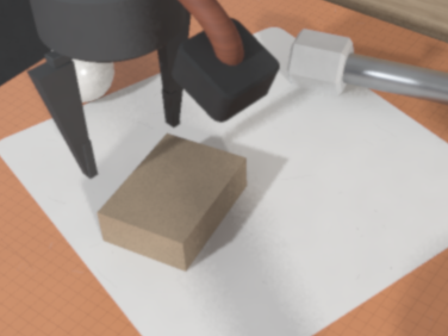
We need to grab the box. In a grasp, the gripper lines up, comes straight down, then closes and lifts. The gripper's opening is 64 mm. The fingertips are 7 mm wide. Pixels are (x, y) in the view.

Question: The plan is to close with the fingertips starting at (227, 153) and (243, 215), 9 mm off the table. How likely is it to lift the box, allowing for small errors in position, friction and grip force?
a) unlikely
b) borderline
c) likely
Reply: a
